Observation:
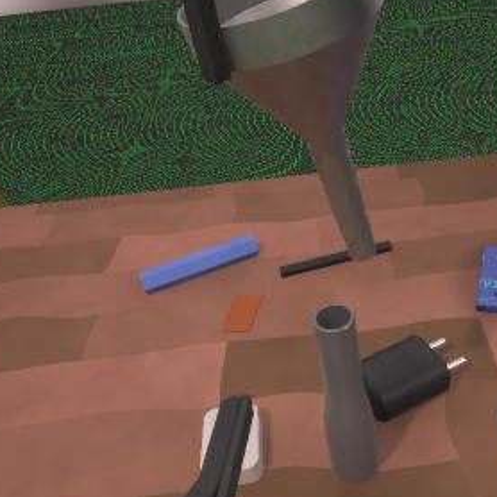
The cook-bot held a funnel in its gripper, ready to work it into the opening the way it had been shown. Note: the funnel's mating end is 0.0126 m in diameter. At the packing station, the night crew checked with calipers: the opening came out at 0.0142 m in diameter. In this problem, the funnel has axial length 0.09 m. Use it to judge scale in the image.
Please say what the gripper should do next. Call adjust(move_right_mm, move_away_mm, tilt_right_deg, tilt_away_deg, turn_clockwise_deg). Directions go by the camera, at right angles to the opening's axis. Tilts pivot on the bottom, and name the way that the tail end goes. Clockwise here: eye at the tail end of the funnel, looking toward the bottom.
adjust(-14.2, -2.5, 10, 3, 0)
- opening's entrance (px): (333, 317)
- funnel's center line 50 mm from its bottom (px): (322, 127)
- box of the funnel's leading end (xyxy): [349, 243, 376, 261]
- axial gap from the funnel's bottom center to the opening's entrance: 27 mm
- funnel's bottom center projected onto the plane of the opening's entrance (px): (368, 308)
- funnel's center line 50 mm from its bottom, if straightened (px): (350, 117)
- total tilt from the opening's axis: 11 degrees
